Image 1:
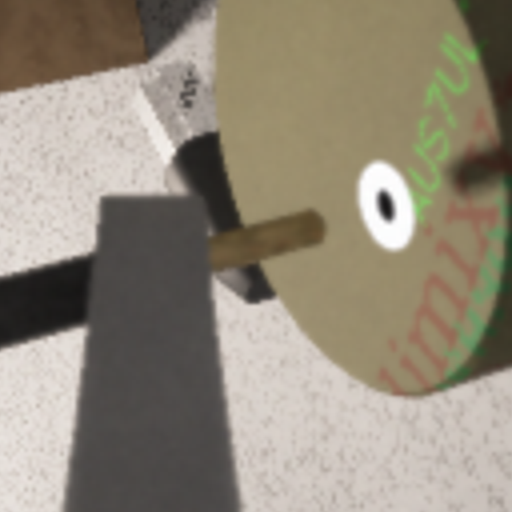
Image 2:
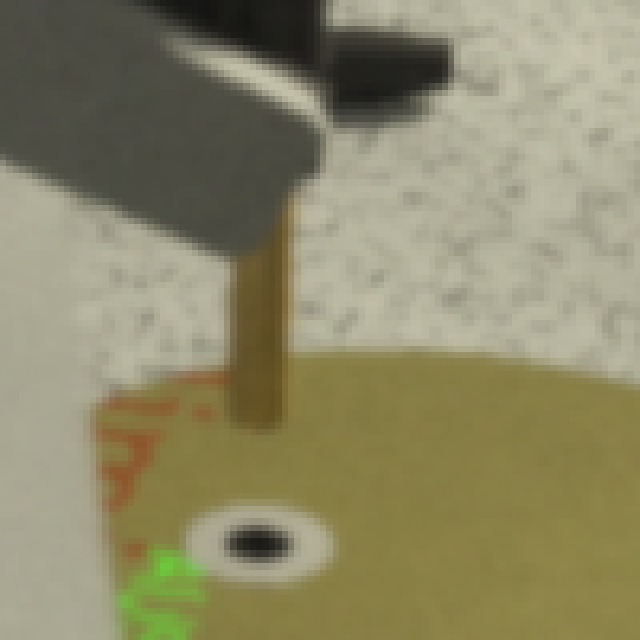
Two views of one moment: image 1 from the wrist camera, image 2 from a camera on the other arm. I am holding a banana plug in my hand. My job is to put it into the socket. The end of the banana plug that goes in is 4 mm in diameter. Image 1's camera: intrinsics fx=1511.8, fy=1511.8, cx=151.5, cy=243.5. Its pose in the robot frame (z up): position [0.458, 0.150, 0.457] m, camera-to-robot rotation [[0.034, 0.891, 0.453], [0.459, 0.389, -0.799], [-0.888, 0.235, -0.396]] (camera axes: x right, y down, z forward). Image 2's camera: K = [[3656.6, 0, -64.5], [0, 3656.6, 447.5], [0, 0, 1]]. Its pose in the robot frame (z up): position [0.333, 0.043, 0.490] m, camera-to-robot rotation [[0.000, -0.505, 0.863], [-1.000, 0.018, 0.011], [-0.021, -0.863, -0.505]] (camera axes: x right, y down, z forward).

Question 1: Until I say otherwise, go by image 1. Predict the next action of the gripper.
It's lined up and straight, so guide it straight in.
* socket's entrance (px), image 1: (386, 205)
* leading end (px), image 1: (319, 225)
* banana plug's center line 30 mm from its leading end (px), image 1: (70, 293)
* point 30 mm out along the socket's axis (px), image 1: (148, 270)
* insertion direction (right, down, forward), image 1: [0.89, -0.24, 0.40]
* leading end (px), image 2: (257, 421)
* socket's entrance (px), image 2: (258, 544)
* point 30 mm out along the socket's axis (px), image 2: (269, 118)
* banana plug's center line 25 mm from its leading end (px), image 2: (267, 56)
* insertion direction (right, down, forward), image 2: [0.02, 0.86, 0.50]
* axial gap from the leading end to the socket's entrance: 0.009 m
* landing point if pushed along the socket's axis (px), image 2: (254, 544)
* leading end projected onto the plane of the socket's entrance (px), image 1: (387, 206)
